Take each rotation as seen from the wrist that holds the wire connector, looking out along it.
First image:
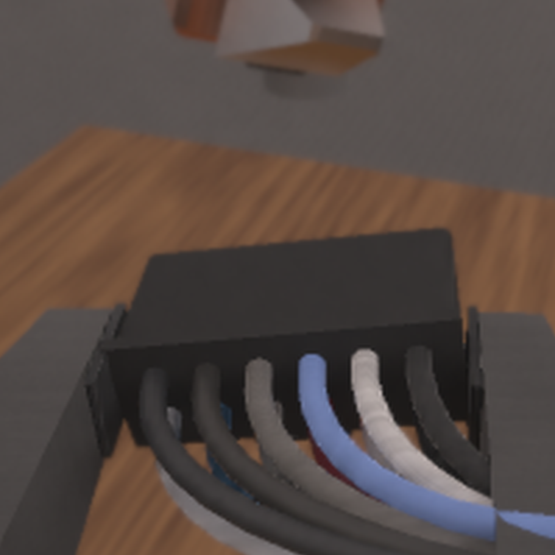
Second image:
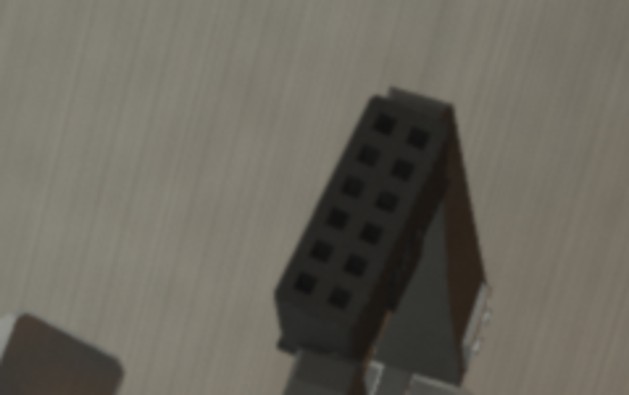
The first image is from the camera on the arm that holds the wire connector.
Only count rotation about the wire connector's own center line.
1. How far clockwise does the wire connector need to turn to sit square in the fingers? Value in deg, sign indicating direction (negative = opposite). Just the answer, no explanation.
+7

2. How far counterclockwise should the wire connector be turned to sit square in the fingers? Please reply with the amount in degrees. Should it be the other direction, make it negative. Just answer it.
-7
